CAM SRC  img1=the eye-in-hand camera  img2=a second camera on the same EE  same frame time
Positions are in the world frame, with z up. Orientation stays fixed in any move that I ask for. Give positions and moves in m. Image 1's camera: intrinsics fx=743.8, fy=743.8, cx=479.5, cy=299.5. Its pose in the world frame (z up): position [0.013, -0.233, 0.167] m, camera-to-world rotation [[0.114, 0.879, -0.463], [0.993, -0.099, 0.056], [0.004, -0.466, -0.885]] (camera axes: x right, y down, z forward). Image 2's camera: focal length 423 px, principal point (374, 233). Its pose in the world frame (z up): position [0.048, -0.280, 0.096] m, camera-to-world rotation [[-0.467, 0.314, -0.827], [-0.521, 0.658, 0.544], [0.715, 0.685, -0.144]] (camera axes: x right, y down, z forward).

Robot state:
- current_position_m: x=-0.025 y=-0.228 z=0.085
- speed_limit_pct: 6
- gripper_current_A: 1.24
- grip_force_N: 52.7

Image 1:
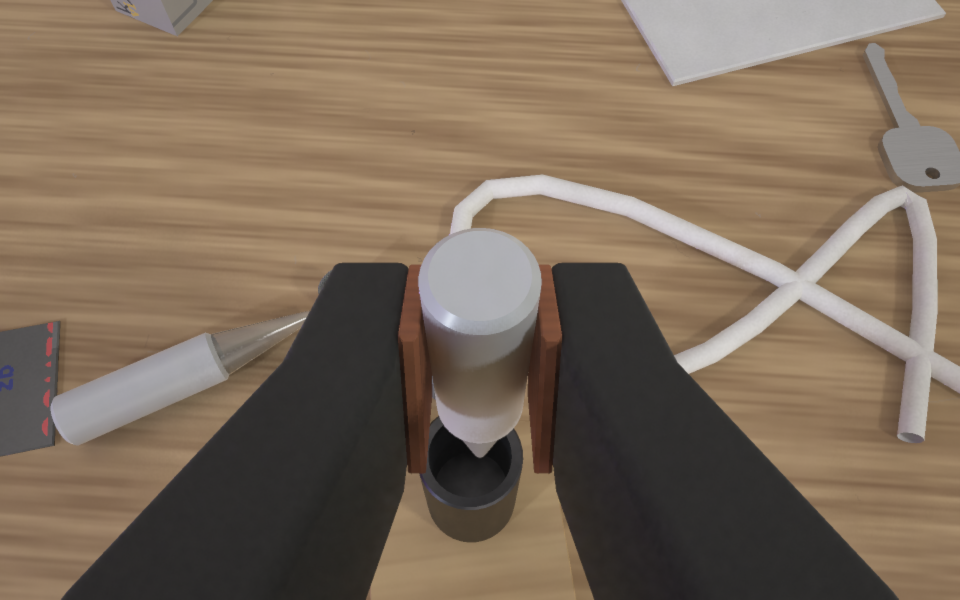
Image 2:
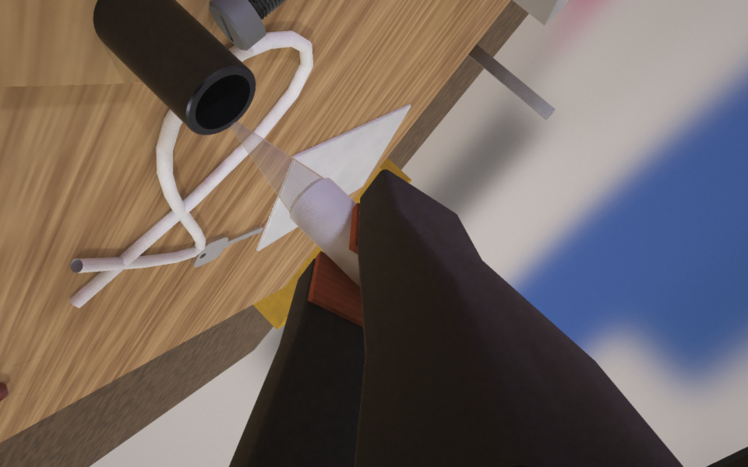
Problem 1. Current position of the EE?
x=-0.025 y=-0.228 z=0.085
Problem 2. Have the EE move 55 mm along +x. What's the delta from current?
x=0.055 y=0.000 z=0.000
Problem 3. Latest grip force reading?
52.7 N
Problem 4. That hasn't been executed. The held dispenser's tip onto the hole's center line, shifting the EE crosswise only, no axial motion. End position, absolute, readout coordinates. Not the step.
x=-0.026 y=-0.230 z=0.085
